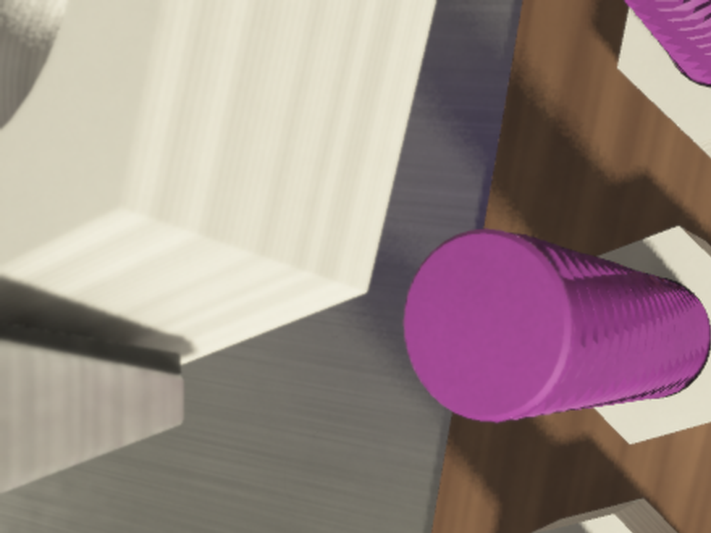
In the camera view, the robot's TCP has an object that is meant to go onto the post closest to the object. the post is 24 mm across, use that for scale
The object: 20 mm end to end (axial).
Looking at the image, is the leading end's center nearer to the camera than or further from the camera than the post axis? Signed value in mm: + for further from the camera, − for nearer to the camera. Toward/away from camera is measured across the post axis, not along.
10
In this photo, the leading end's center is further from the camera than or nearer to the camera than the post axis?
Further
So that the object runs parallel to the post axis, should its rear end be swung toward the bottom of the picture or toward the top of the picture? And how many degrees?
Down, 8.0 degrees
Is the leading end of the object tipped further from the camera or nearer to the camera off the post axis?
Nearer
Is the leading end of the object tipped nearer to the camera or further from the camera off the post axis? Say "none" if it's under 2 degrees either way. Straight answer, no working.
Nearer
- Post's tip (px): (481, 326)
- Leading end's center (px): (218, 116)
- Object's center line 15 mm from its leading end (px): (29, 18)
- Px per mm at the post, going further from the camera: 7.4
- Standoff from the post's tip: 31 mm
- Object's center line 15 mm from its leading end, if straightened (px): (35, 53)
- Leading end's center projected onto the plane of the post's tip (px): (429, 189)
